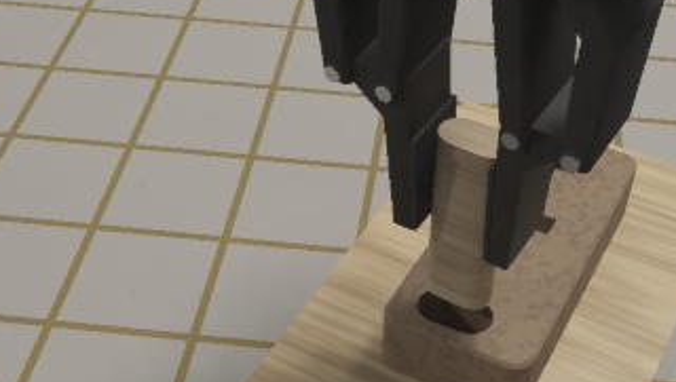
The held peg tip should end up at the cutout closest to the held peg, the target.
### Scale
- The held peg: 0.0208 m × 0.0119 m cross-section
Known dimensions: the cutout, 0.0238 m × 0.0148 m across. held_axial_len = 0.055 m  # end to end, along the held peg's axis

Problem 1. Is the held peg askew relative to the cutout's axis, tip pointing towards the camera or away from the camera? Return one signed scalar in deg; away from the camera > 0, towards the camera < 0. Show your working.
If it were straight, the held peg would be seen about 45° from end-on
It's seen about 45° from end-on
Its back end leans 45 - 45 = 0°
So: 0
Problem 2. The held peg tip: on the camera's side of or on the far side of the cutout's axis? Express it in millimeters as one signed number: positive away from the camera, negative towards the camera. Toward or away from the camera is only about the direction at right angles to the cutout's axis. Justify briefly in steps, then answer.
Tip at (458, 289), cutout at (455, 310)
Gap along the axis ≈ 6.4 mm
Pushed straight in, it lands at (456, 304)
Its miss has a component of 6.7 px away from the camera
Scale that way ≈ 2.37 px/mm
Offset = 6.7 / 2.37 = 2.8 mm
So: 2.8
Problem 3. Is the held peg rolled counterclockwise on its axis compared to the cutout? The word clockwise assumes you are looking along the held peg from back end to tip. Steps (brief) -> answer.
Across its tip, its midline runs from (428, 275) to (489, 303)
Matched to the cutout, that would run from (427, 277) to (490, 301)
So it's rolled about 6° clockwise
So: no
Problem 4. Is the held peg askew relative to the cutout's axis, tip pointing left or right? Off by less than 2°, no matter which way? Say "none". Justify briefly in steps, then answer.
Tip at (458, 289)
50 mm back along its center line: (474, 153)
If it were straight, that would be at (474, 153)
The difference has a component of 0.0 px left
At about 3.84 px/mm, that's 0.0 / 3.84 = 0.0 mm
Its back end leans asin(0.0 / 50) = 0° that way
So: none
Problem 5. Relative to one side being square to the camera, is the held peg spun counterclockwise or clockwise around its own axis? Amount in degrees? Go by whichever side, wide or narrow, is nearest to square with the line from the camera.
clockwise, 25°
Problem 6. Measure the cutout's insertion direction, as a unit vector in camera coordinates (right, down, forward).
[-0.03, 0.67, 0.74]
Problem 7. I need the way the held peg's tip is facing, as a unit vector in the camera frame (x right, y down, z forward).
[-0.03, 0.67, 0.74]
